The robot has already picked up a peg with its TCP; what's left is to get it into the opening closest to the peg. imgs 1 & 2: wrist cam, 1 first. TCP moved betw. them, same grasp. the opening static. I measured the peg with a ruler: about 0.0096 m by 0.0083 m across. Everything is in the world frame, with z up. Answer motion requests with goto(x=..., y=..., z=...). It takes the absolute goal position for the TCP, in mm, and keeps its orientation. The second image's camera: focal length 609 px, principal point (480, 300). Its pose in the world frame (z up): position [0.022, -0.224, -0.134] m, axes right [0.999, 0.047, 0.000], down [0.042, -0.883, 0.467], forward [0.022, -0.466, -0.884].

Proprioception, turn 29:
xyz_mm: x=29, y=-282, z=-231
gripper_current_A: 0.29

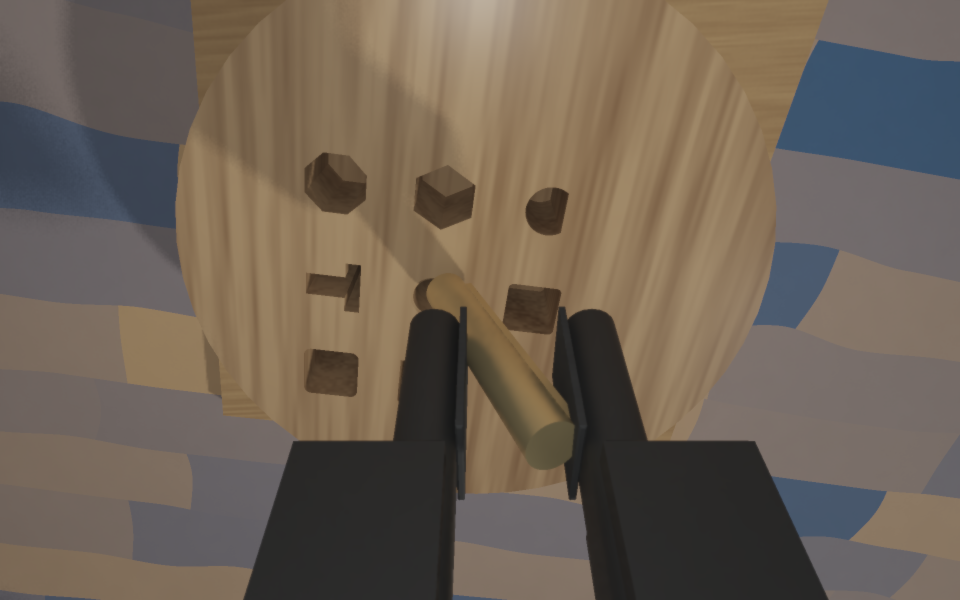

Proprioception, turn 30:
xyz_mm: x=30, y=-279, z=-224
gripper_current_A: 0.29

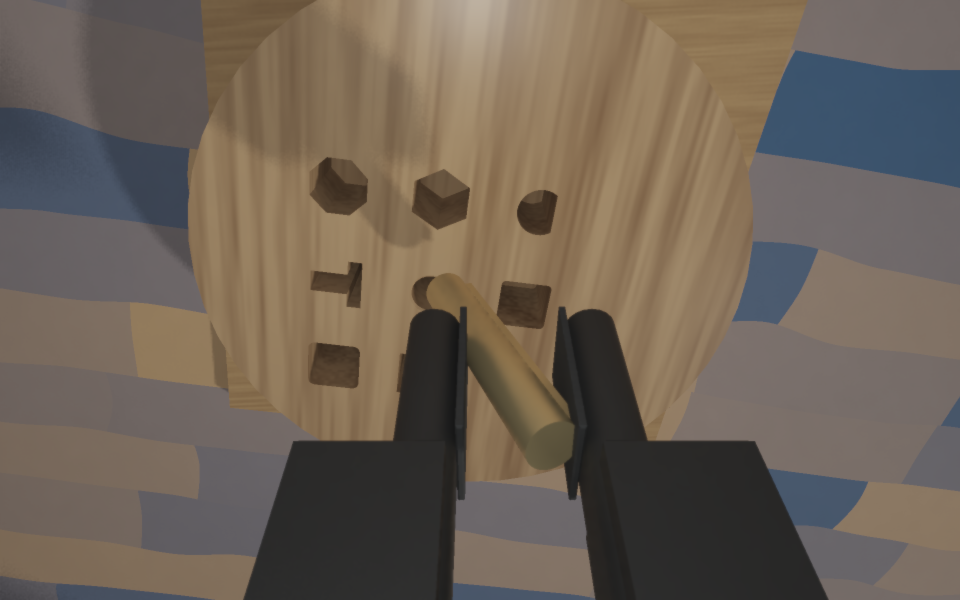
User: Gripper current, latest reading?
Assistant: 0.29 A
